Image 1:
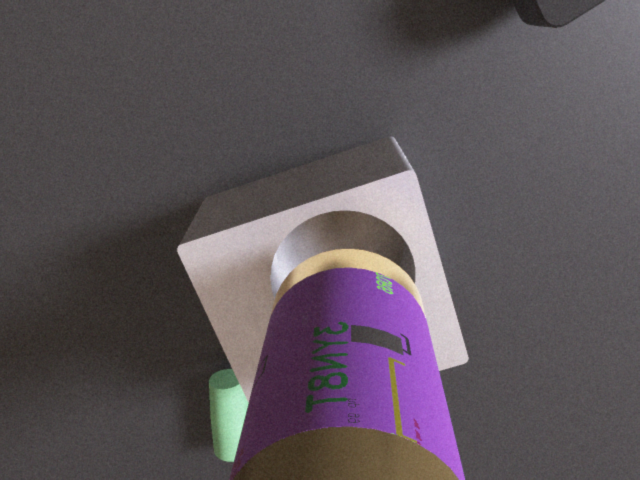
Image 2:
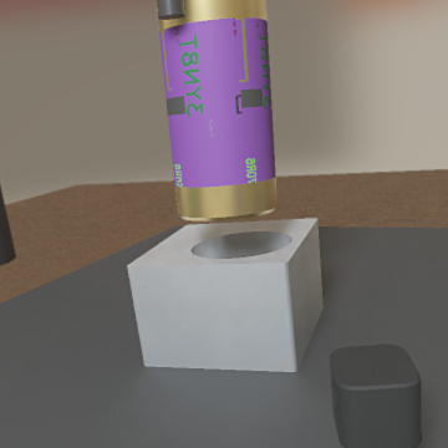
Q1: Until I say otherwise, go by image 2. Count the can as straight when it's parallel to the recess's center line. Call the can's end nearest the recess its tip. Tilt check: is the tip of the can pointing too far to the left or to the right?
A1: left
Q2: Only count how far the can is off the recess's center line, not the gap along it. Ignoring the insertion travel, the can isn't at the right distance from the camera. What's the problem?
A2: It's too far from the camera.
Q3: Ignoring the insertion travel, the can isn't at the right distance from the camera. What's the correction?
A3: Bring it closer to the camera.
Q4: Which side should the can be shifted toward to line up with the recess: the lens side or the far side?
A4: the lens side
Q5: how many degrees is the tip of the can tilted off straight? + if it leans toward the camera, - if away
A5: +3°
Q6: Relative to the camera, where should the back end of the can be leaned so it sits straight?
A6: Toward the camera
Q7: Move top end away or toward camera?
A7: toward
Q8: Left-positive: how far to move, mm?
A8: -5.4 mm
